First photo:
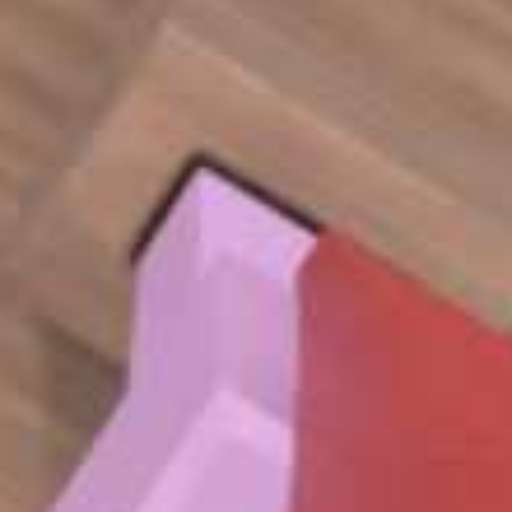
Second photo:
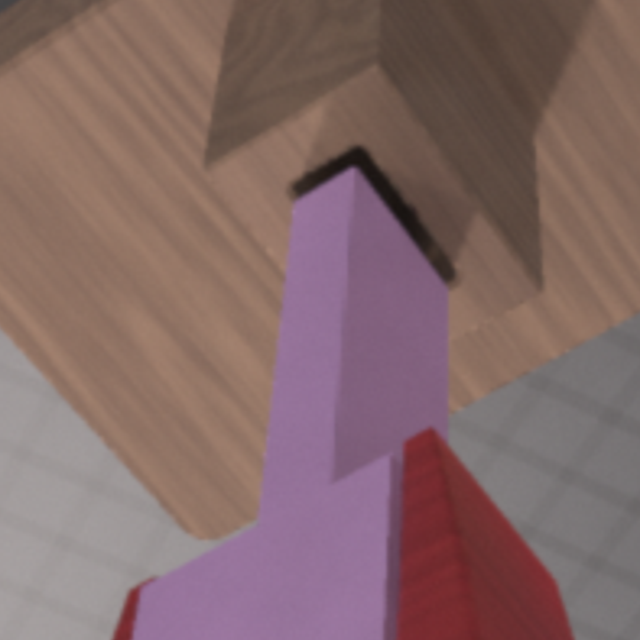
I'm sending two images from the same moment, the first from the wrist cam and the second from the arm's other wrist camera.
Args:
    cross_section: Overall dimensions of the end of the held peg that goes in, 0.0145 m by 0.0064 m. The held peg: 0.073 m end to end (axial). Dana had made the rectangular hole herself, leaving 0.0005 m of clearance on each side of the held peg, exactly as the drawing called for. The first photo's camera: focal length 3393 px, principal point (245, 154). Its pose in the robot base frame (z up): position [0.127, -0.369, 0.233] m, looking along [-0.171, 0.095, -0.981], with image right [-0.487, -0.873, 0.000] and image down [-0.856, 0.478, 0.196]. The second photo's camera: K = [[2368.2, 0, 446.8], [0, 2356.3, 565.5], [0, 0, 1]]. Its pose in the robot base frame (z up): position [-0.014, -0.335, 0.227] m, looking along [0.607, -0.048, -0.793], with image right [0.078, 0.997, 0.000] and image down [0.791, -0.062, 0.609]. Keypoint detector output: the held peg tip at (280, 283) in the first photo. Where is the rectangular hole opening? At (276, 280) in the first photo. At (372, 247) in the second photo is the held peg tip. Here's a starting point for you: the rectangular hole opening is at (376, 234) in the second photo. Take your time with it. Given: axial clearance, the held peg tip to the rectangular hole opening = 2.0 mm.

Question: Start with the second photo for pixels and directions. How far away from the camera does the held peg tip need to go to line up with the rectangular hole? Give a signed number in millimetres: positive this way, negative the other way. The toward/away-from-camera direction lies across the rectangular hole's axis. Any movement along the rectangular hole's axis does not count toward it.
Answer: -0.2
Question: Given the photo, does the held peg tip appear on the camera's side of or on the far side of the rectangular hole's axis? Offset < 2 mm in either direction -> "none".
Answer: none
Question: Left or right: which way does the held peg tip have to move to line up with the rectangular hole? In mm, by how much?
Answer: right, 0.3 mm
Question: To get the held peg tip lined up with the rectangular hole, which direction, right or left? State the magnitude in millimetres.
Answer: right, 0.3 mm
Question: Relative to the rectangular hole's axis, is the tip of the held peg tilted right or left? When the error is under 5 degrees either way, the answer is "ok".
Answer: ok
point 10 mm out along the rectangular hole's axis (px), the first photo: (278, 323)
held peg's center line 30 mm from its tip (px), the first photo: (290, 434)
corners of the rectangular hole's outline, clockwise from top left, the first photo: (194, 153), (428, 297), (357, 405), (124, 263)
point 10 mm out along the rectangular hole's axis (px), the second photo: (373, 293)
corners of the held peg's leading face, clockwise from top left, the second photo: (292, 203), (355, 166), (449, 291), (388, 326)
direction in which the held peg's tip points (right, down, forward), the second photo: [0.00, -0.61, 0.80]
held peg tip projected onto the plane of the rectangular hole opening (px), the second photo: (372, 236)
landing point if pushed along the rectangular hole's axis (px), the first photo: (279, 274)
